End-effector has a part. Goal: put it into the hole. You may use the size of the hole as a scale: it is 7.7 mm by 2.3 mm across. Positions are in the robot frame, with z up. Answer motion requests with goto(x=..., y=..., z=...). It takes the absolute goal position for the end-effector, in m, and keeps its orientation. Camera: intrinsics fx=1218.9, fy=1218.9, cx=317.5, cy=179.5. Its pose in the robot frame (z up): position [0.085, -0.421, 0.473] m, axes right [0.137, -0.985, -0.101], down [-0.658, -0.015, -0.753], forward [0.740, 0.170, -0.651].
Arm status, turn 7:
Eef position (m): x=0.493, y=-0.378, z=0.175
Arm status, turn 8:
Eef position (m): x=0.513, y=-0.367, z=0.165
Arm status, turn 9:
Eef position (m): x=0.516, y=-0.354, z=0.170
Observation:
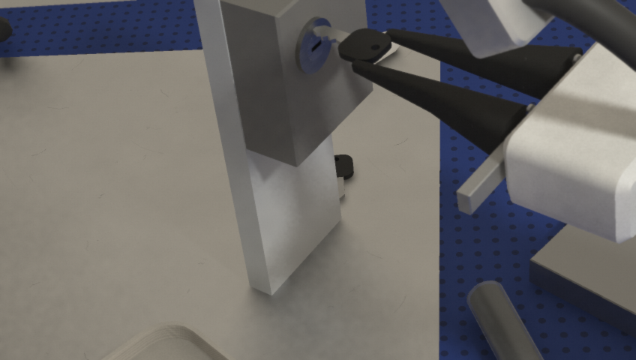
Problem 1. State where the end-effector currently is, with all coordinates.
x=0.516, y=-0.354, z=0.170
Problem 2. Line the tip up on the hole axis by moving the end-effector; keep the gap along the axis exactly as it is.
goto(x=0.516, y=-0.354, z=0.161)
